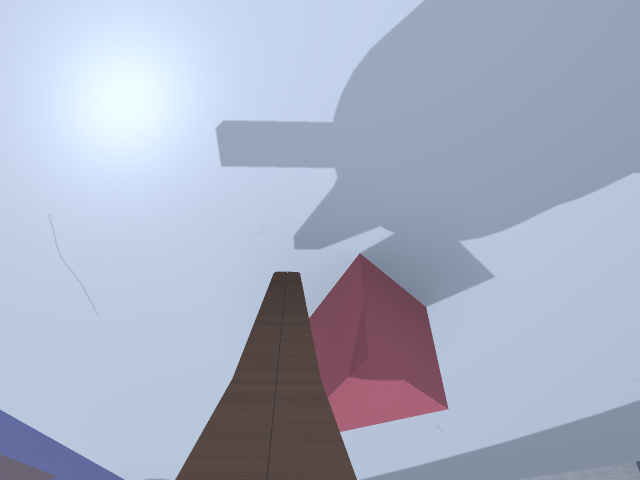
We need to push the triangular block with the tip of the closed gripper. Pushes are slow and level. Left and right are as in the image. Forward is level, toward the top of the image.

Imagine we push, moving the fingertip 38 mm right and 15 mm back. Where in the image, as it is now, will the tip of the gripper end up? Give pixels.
[399, 306]

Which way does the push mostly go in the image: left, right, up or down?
right

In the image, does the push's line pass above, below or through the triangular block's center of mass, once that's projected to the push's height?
Above it

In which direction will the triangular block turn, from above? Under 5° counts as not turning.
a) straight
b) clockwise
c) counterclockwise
b
